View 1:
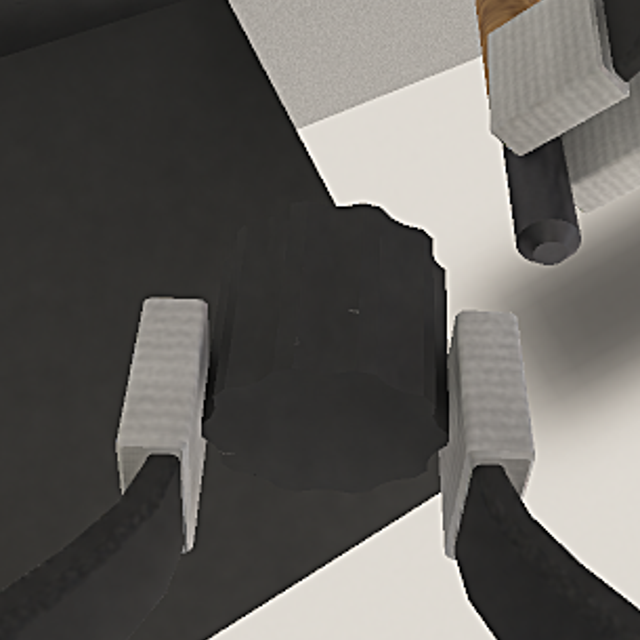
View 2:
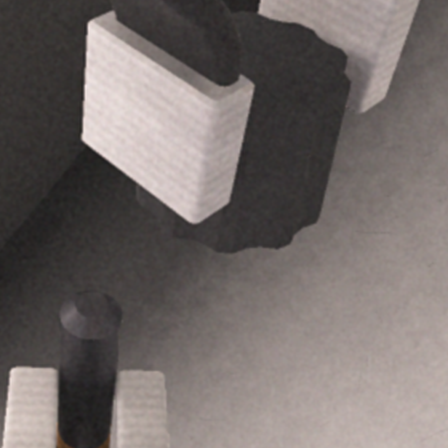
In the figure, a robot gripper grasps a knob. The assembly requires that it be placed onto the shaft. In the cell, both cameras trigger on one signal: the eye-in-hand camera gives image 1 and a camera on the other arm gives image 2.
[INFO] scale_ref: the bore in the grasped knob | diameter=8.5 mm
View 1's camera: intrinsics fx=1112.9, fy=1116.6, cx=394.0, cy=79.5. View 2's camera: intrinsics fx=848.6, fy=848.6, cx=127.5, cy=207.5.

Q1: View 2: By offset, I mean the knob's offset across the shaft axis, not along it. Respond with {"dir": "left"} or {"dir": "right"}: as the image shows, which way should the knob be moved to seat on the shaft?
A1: {"dir": "left"}
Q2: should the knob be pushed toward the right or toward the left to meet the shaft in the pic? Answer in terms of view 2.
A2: toward the left
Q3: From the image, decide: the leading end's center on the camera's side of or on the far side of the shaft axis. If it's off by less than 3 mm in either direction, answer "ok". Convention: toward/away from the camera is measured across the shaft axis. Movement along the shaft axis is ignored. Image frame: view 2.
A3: Far side
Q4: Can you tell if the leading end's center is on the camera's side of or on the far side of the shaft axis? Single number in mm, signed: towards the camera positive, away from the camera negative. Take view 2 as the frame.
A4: -21.3
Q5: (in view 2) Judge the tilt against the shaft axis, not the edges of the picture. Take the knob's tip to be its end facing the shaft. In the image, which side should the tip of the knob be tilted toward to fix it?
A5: Left
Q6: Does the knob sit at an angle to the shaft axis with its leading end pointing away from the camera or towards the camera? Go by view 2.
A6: Towards
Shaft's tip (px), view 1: x=550, y=253
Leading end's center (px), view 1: x=335, y=271
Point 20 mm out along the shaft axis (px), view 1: x=573, y=390
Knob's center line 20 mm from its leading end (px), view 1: x=325, y=423
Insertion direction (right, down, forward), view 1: [-0.02, -0.63, 0.77]
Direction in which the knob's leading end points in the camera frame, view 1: [0.02, -0.69, 0.72]
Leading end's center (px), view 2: x=228, y=191
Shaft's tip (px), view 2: x=91, y=304
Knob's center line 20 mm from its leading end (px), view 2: x=245, y=69
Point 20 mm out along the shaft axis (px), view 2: x=98, y=192
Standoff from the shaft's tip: 3.8 mm
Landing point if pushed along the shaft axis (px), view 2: x=224, y=209
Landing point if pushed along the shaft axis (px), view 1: x=336, y=247
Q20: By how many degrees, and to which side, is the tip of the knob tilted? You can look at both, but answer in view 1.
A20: 2° to the right
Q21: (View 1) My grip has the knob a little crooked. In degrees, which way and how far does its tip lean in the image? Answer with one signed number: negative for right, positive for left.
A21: -2°
